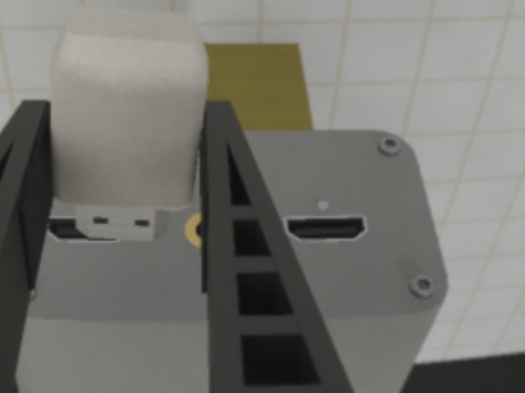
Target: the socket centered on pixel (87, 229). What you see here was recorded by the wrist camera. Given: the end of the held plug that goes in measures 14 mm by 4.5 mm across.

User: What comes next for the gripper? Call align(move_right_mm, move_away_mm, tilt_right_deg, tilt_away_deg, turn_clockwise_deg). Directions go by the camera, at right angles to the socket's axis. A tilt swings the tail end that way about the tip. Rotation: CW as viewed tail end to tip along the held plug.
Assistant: align(-5.5, 13.2, -3, -4, -2)
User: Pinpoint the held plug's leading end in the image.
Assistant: (121, 229)
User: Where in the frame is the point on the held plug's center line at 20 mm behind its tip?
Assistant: (125, 134)
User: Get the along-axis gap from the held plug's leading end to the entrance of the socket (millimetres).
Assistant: 17
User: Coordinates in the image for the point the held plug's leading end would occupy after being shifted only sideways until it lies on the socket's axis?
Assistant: (83, 166)
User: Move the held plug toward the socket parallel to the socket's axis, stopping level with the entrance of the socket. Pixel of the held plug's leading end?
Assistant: (123, 289)
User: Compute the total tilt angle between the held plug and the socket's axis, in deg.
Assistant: 5
